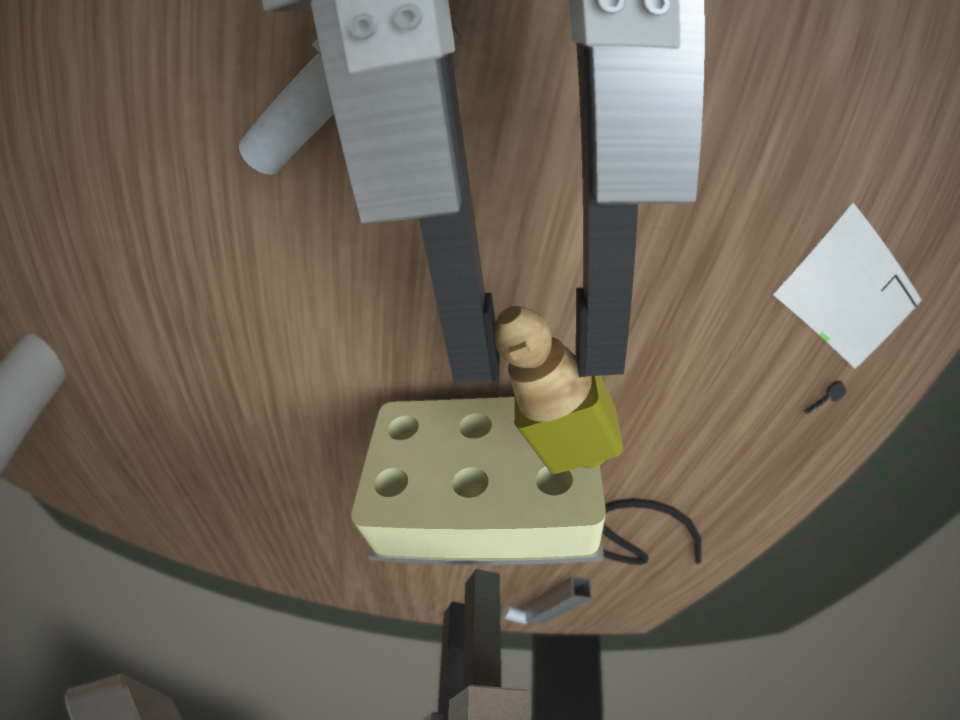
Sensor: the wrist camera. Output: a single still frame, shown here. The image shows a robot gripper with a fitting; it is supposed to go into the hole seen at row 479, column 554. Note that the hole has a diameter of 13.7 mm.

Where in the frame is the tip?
[592, 454]
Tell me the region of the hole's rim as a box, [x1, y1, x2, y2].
[535, 464, 572, 495]
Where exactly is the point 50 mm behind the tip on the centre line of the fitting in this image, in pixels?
[535, 358]
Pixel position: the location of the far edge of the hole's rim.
[555, 464]
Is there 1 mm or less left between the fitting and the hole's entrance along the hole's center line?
No
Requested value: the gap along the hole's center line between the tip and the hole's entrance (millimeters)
11.4 mm
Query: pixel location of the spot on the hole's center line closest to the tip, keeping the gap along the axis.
[554, 461]
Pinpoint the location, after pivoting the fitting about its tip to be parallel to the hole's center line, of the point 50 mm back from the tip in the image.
[601, 342]
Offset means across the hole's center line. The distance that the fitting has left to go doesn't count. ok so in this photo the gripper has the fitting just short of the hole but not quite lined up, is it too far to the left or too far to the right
too far to the right
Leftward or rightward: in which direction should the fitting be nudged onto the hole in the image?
Leftward
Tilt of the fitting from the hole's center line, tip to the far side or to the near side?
Far side
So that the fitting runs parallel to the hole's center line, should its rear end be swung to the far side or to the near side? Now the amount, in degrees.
Far side, 4 degrees
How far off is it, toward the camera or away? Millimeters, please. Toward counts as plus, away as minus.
-3.6 mm
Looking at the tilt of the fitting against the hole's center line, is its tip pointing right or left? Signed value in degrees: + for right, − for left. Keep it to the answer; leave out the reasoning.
21
